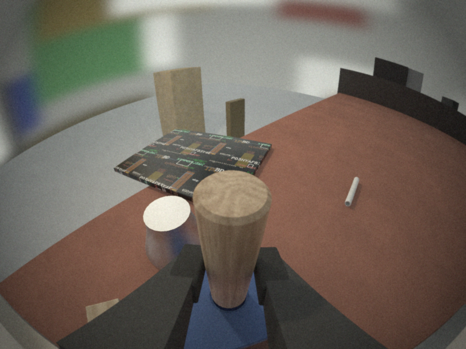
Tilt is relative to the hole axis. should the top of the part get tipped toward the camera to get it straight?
no
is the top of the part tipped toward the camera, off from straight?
yes
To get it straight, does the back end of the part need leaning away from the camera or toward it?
Away from the camera
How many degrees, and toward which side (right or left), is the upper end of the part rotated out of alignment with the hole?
2° to the right
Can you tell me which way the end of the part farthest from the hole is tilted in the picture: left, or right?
Right
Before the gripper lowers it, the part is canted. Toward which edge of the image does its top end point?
Right
